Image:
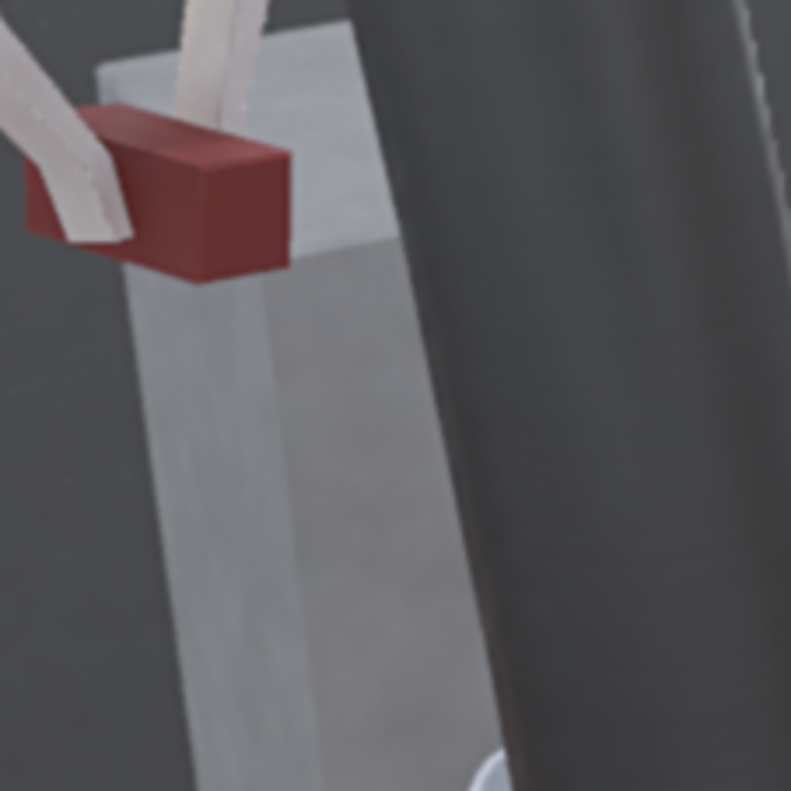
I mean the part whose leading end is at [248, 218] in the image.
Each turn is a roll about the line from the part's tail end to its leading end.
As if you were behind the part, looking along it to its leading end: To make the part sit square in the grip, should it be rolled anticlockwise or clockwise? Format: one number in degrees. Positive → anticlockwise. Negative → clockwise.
-10
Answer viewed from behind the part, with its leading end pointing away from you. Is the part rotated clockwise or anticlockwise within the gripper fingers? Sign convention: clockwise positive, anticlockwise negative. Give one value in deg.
-10
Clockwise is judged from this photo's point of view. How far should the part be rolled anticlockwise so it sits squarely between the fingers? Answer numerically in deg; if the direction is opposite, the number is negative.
10
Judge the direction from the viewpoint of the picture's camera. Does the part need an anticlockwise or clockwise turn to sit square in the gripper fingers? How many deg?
10° anticlockwise
